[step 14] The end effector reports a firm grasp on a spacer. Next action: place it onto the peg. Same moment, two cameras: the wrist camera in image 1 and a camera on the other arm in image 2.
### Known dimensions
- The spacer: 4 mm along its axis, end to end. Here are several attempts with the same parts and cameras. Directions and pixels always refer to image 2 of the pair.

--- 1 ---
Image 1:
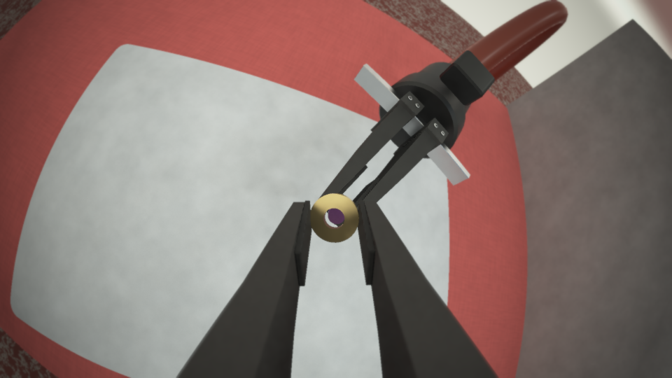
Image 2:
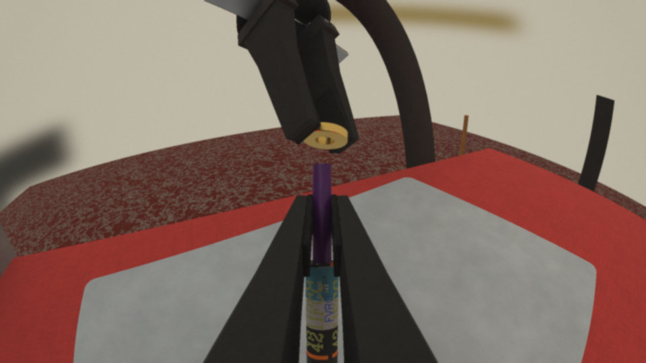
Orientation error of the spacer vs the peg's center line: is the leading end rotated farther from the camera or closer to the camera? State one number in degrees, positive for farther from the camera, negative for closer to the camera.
-6

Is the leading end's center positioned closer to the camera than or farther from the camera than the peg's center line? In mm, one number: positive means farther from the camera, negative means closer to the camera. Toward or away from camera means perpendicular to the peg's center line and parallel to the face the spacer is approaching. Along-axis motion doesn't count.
-0.3

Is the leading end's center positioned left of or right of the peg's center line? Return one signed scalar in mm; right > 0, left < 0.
1.3

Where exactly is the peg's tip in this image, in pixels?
(322, 165)

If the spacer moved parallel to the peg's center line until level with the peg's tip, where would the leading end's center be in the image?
(324, 165)

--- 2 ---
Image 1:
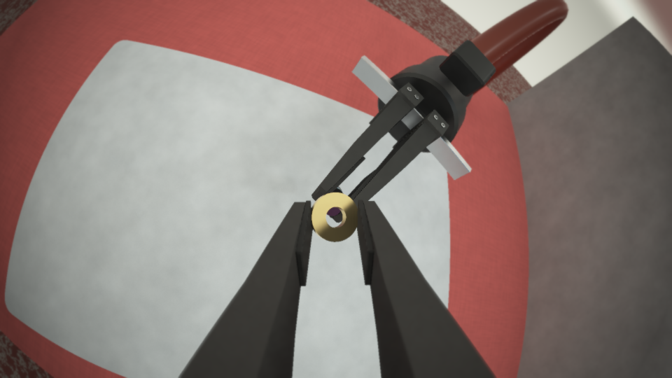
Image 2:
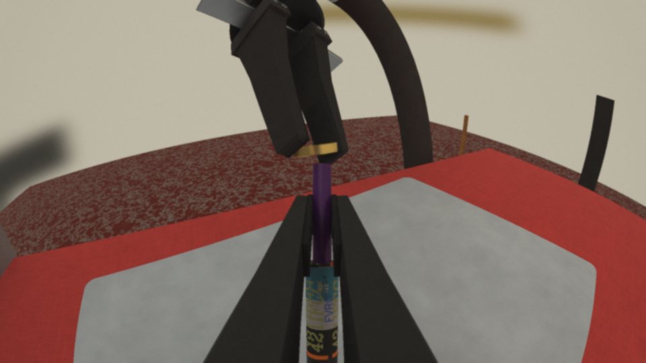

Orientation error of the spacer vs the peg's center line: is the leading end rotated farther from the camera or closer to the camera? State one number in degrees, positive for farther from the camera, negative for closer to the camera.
18

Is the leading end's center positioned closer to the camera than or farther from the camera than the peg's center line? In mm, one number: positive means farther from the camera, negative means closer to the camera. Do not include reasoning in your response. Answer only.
2.5

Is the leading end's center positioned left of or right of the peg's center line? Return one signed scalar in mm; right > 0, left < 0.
-3.2

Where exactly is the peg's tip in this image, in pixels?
(322, 165)

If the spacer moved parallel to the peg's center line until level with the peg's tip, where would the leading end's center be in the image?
(315, 166)

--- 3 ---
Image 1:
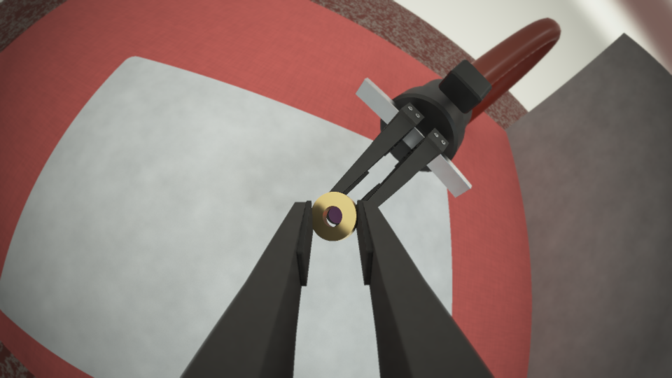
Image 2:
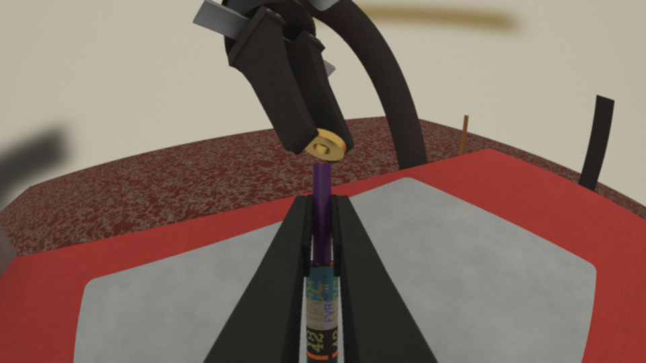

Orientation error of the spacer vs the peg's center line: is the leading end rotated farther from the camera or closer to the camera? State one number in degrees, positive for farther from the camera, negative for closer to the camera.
-13

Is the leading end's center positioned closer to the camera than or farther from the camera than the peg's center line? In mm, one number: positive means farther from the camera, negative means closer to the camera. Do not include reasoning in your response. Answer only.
1.4

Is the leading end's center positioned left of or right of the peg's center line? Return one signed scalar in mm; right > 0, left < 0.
-0.1

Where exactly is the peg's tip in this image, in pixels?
(322, 165)

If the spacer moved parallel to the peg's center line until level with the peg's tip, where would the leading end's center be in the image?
(321, 165)

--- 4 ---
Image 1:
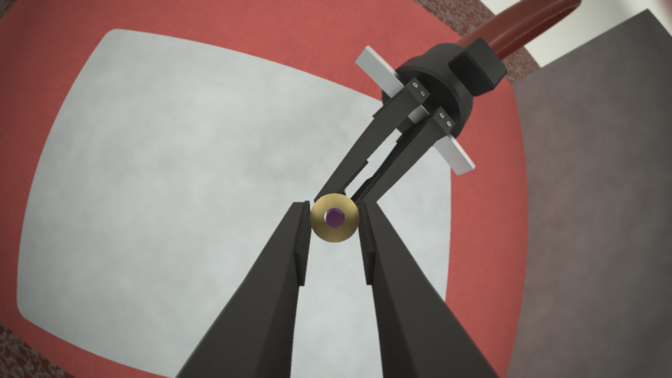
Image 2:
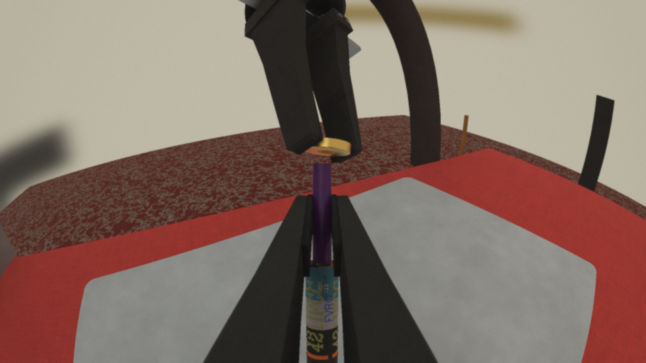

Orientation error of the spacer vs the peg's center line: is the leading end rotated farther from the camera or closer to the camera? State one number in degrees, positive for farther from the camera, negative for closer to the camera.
5

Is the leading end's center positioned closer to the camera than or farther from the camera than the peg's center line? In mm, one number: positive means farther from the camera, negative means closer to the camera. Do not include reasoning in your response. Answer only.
-2.2

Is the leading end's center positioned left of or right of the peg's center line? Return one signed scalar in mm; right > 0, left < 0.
2.3

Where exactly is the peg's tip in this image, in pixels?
(322, 165)

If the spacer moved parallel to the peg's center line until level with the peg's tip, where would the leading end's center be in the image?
(326, 164)
